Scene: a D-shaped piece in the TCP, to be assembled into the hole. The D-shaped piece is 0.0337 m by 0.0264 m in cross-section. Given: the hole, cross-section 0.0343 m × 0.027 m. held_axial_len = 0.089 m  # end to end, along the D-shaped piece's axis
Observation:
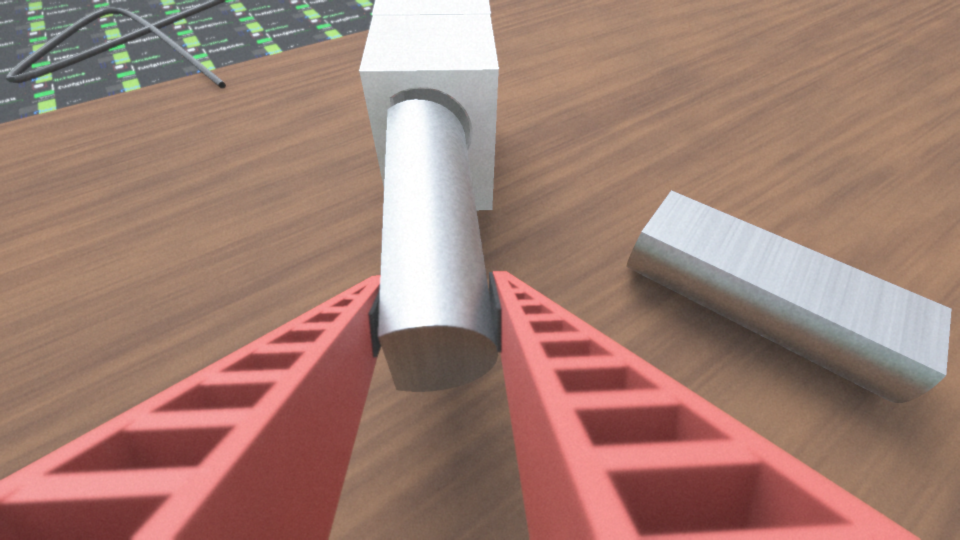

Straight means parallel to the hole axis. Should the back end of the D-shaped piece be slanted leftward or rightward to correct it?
It should be slanted leftward.

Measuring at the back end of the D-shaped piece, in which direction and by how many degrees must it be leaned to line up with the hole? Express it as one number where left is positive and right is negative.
+3°

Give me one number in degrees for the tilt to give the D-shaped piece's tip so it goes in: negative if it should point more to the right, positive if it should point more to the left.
-3°

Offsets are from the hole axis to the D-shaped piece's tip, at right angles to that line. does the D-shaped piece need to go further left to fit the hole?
no

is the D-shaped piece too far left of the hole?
yes

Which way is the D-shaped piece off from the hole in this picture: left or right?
left
